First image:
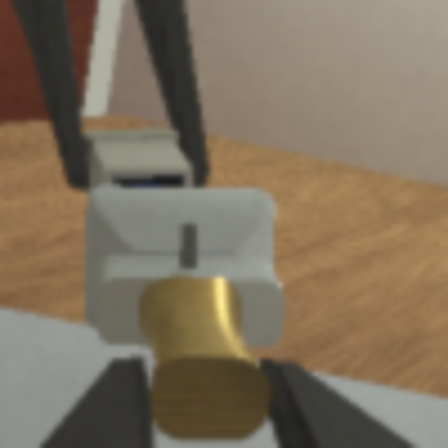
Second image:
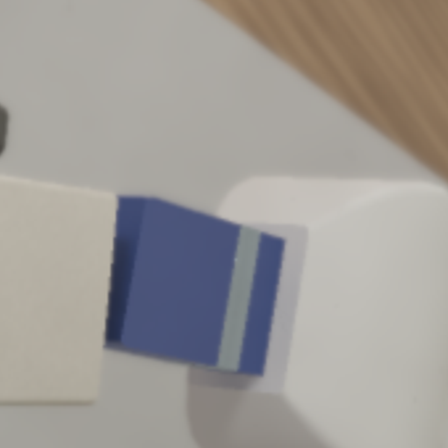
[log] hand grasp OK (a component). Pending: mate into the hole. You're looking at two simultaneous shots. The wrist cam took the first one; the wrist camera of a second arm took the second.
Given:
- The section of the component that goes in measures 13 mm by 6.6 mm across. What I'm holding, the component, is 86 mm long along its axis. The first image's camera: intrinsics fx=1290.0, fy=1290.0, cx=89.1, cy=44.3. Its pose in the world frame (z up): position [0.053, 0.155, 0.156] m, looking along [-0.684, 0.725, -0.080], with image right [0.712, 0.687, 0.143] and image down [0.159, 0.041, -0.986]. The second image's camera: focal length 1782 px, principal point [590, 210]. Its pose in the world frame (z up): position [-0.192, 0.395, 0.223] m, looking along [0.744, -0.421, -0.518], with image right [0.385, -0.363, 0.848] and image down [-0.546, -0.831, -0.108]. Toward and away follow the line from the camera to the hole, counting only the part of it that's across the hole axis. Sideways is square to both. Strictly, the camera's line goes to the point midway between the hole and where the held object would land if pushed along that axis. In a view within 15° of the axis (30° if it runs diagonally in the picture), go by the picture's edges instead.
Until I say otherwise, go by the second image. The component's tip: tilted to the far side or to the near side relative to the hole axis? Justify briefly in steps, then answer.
Tip at [105, 267]
50 mm back along its center line: [425, 353]
If it were straight, that would be at [416, 299]
The difference has a component of 16.2 px to the near side
At about 7.78 px/mm, that's 16.2 / 7.78 = 2.1 mm
Its back end leans asin(2.1 / 50) = 2° that way, so its tip points to the far side
=> Far side
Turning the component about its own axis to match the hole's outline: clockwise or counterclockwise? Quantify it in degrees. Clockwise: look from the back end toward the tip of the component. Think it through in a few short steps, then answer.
Across its tip, its midline runs from [92, 339] to [118, 196]
Matched to the hole, that would run from [92, 339] to [118, 196]
So it's rolled about 0°
=> 0 degrees
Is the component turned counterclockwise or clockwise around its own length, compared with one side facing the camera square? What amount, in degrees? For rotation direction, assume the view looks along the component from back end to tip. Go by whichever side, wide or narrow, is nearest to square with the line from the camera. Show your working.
Across its tip, its midline runs from [92, 339] to [118, 196]
Square to the camera, that would run from [85, 337] to [126, 197]
So it's rolled about 8° clockwise
=> Clockwise, 8 degrees
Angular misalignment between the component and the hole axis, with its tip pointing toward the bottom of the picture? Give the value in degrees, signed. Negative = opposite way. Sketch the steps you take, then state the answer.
Tip at [105, 267]
50 mm back along its center line: [425, 353]
If it were straight, that would be at [416, 299]
The difference has a component of 52.7 px toward the bottom of the picture
At about 9.14 px/mm, that's 52.7 / 9.14 = 5.8 mm
Its back end leans asin(5.8 / 50) = 7° that way, so its tip points toward the top of the picture
=> -7
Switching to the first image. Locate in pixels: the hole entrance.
[147, 195]
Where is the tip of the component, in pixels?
[166, 203]
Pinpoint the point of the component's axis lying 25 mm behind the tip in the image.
[175, 244]
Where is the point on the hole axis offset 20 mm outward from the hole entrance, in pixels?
[166, 231]
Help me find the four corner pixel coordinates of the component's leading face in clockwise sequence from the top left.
[133, 186], [199, 187], [198, 220], [132, 219]
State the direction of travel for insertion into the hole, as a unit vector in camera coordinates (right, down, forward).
[-0.12, -0.20, 0.97]
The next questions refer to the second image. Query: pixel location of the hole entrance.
[59, 295]
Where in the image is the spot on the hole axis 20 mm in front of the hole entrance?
[212, 307]
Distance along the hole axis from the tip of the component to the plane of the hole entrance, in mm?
5.0 mm
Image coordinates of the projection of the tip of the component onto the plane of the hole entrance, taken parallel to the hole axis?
[64, 263]
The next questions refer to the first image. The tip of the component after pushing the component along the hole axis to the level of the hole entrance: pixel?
[161, 195]
